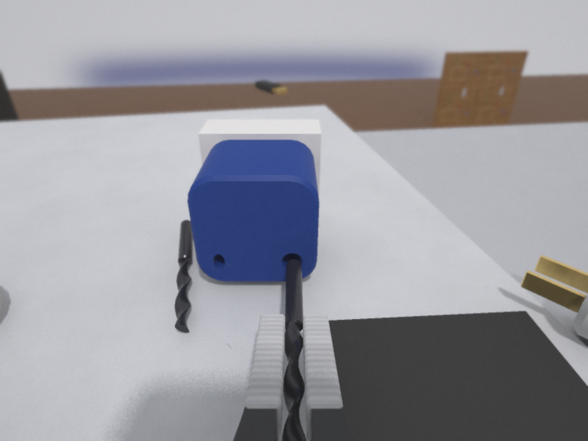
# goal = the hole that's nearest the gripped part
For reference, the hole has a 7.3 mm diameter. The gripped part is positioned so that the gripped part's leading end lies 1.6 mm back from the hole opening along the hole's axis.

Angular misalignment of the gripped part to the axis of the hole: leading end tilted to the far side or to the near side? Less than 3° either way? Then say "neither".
neither

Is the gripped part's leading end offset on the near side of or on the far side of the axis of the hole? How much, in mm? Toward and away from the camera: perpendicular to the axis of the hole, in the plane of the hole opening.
0 mm
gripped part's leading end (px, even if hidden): (293,264)
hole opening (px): (292,261)
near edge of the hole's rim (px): (292,253)
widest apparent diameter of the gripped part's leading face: 12 px
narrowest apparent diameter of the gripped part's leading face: 10 px
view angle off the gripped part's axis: 37°
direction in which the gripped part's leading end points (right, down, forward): [0.00, -0.51, 0.86]
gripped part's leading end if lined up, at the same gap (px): (292,264)
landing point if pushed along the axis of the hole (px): (293,261)
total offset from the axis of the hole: 1 mm
